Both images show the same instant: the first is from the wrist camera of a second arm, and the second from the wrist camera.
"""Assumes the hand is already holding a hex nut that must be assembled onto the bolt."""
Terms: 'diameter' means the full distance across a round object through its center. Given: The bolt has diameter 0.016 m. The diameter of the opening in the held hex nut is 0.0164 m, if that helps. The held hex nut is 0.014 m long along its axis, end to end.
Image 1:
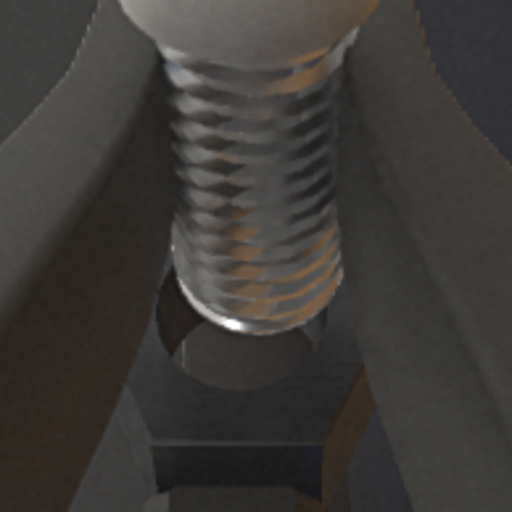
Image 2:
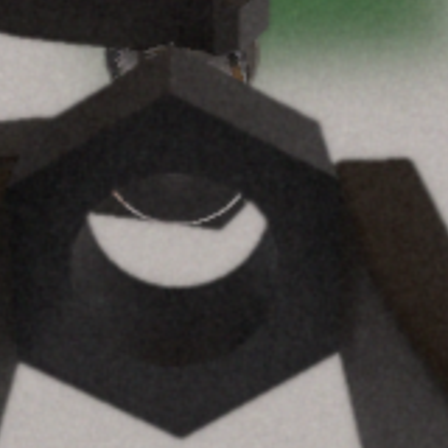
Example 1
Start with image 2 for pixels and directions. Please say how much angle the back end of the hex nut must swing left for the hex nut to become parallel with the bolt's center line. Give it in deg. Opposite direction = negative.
0
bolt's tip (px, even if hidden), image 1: x=260, y=258
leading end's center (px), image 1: x=241, y=305
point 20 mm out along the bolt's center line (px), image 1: x=263, y=377
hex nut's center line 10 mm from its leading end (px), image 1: x=244, y=363
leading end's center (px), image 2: x=177, y=202
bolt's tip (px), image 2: x=178, y=153
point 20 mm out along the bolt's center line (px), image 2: x=174, y=244
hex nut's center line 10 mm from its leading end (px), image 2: x=176, y=251
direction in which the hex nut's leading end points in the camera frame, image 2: [0.00, -0.20, 0.98]
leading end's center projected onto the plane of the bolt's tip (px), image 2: x=178, y=171
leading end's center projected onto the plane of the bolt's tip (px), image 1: x=239, y=258
